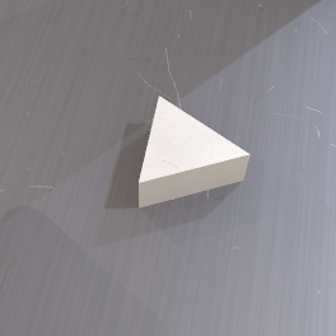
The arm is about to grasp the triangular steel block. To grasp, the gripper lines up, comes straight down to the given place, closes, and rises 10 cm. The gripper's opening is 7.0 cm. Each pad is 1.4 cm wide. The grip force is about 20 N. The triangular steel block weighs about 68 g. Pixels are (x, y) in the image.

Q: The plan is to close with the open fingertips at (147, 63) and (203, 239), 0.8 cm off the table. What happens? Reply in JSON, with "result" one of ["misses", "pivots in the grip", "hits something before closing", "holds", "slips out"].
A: {"result": "holds"}
